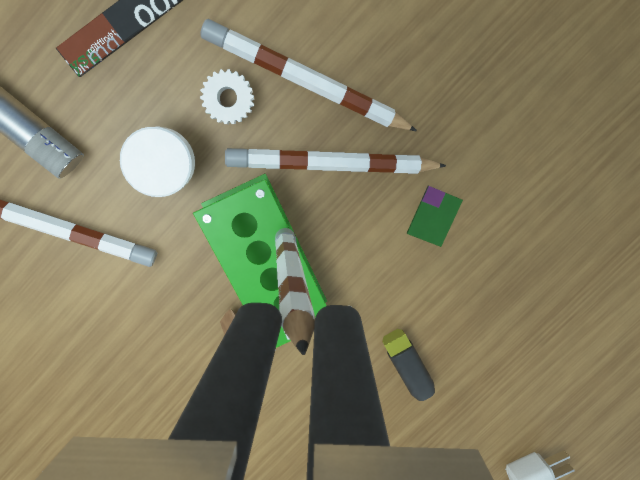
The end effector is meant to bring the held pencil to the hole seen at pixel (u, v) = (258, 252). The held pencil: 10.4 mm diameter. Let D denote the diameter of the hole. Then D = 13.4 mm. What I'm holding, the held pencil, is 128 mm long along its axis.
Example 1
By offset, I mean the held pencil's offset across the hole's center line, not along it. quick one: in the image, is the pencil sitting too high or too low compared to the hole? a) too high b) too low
a
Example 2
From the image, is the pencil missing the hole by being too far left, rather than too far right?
No
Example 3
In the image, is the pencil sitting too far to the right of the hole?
Yes
